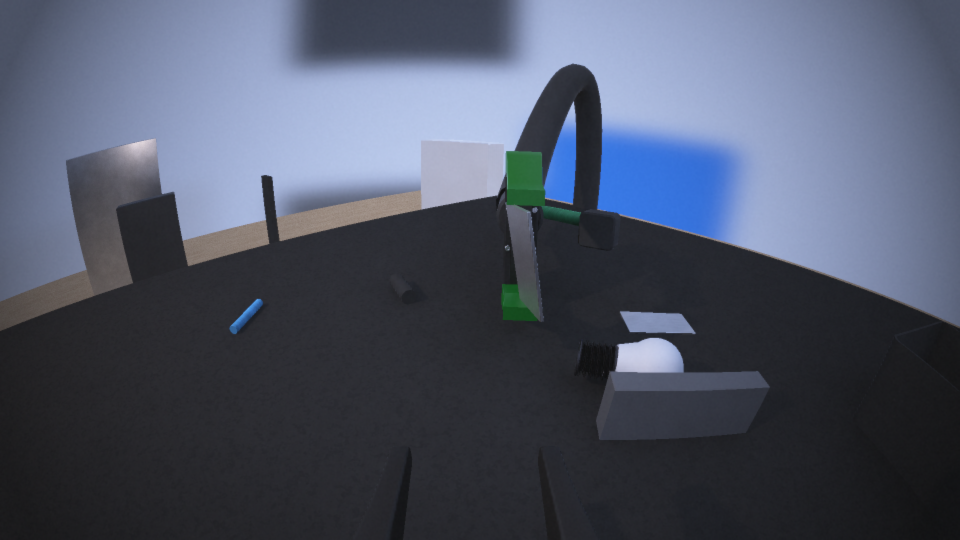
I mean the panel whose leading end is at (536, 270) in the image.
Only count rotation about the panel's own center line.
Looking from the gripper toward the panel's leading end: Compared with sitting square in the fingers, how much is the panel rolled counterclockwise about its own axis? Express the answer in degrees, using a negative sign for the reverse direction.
-10.7
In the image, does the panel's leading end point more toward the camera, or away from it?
Toward
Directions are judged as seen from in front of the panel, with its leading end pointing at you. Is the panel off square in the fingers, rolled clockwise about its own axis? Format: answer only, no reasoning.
No
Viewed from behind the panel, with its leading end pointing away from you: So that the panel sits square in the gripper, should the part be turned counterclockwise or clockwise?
Counterclockwise
